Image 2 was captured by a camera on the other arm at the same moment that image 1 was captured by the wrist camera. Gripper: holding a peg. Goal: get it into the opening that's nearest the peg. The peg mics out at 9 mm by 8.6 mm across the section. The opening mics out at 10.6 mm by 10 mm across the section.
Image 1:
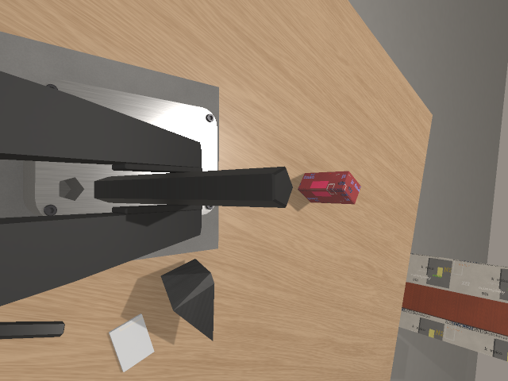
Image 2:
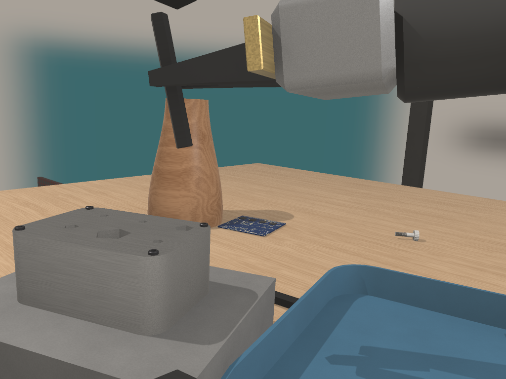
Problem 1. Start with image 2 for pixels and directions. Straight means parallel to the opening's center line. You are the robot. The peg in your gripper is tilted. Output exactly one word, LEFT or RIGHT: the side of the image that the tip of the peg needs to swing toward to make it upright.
LEFT

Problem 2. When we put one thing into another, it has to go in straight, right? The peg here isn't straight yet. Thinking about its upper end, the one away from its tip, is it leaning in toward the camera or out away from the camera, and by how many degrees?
Out away from the camera, 6 degrees.
